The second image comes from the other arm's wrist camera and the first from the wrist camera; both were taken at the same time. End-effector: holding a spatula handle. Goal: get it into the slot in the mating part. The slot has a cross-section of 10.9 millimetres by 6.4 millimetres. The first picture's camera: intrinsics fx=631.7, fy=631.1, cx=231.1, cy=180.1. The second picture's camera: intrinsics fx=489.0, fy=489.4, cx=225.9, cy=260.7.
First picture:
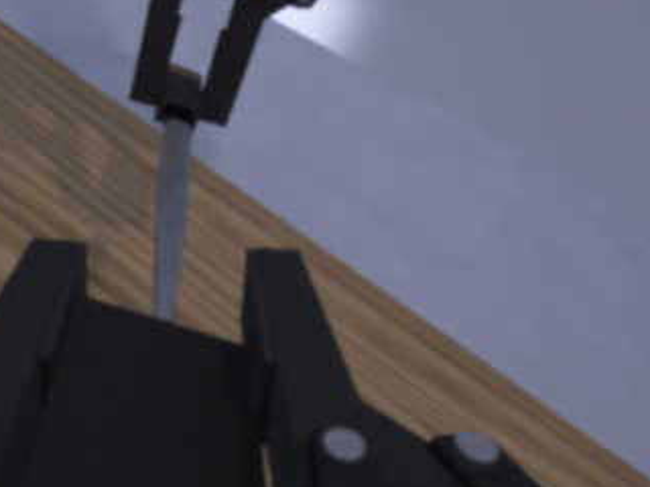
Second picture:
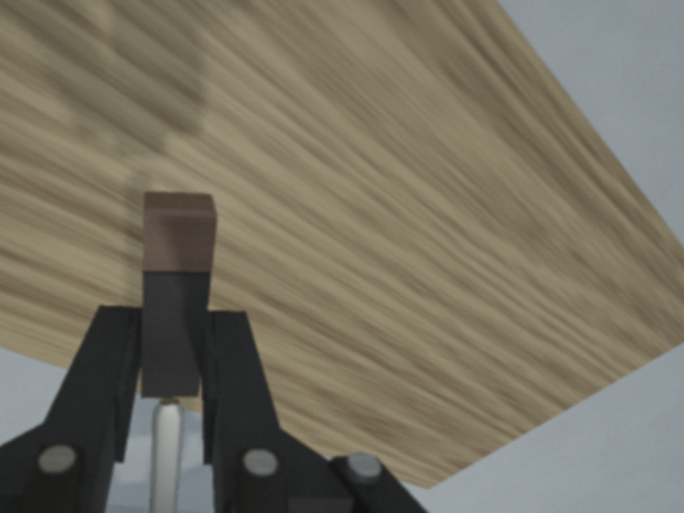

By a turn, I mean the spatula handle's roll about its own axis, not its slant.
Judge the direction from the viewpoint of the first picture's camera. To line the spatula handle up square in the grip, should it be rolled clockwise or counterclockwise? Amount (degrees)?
counterclockwise, 18°
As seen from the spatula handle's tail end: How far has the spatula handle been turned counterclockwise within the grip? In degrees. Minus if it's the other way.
-18
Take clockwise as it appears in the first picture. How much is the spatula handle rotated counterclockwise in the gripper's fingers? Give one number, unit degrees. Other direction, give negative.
-18
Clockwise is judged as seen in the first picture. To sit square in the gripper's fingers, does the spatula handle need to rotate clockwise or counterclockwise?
counterclockwise
